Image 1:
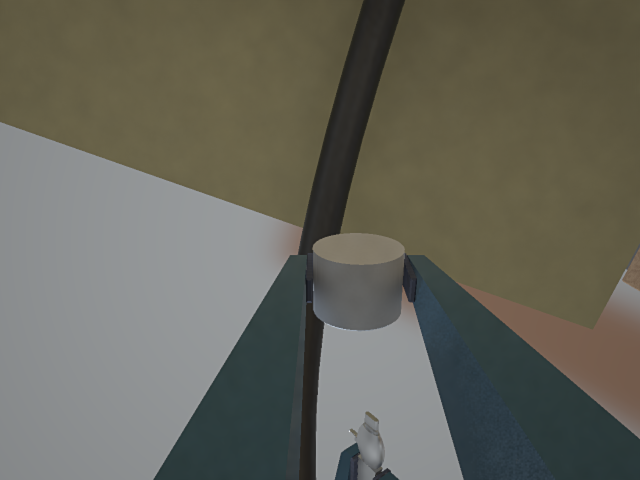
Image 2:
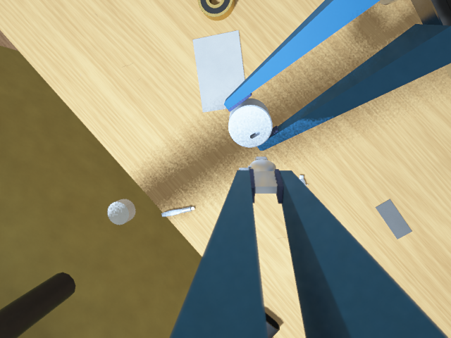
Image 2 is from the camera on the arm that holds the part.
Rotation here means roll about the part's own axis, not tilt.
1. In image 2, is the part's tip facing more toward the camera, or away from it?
Away
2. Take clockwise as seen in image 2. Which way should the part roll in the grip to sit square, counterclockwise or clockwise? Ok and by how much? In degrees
Clockwise, 1.5°
